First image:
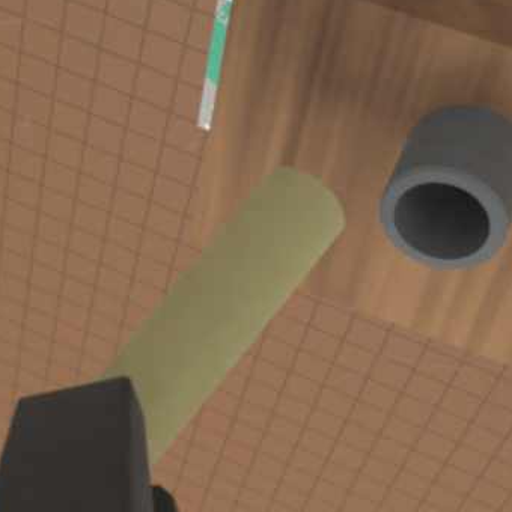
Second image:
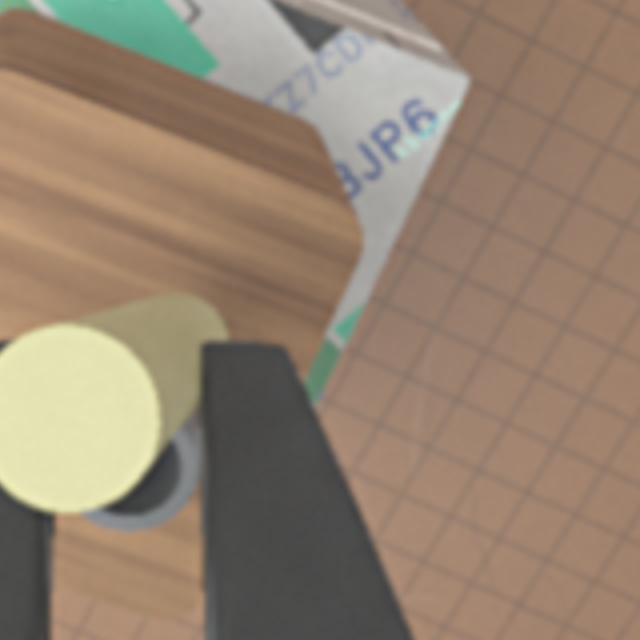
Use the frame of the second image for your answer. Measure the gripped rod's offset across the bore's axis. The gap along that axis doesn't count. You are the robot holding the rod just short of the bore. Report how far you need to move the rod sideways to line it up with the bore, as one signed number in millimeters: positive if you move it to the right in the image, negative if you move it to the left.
-4.7 mm
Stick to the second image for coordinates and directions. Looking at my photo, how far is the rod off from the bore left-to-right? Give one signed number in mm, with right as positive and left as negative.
+4.7 mm
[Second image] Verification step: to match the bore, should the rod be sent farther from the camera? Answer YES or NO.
YES
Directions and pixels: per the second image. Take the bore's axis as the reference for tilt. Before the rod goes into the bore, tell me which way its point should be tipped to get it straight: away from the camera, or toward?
Toward
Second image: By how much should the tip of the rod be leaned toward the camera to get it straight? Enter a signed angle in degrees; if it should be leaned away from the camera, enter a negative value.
17°
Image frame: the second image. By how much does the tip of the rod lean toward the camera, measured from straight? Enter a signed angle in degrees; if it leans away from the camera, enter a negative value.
-17°
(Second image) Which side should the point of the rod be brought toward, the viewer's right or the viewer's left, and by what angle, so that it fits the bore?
The viewer's left, 6°
